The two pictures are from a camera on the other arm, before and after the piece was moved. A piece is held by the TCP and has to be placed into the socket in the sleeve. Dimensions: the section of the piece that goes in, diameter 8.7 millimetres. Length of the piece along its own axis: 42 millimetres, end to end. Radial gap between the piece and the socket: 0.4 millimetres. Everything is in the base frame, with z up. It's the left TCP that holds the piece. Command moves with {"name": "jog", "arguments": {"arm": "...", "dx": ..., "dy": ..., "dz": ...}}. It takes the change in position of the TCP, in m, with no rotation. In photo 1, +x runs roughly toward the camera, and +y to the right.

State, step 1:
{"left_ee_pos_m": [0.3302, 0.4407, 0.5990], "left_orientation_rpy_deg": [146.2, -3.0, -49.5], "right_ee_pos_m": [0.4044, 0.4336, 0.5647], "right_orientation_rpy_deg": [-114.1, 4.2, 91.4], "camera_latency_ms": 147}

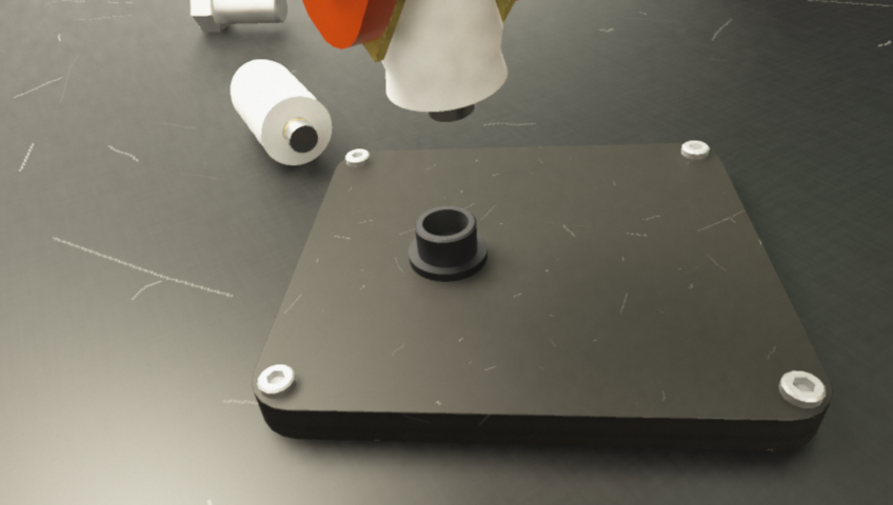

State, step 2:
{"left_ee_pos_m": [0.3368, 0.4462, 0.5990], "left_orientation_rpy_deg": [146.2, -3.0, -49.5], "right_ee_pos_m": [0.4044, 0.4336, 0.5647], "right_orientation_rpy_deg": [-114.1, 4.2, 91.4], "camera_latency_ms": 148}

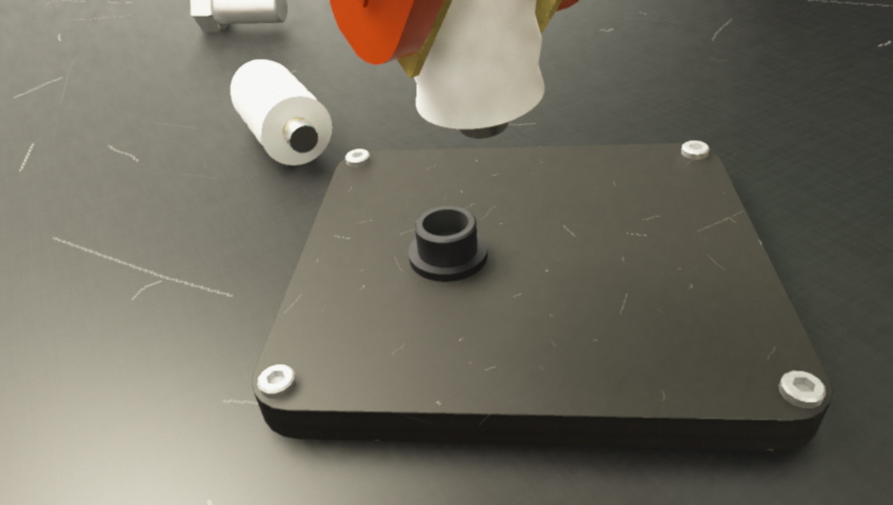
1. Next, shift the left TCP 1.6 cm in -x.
{"name": "jog", "arguments": {"arm": "left", "dx": -0.0160, "dy": 0.0000, "dz": 0.0000}}

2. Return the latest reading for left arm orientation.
[146.2, -3.0, -49.5]

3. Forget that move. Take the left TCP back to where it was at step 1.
{"name": "jog", "arguments": {"arm": "left", "dx": -0.0066, "dy": -0.0055, "dz": 0.0000}}
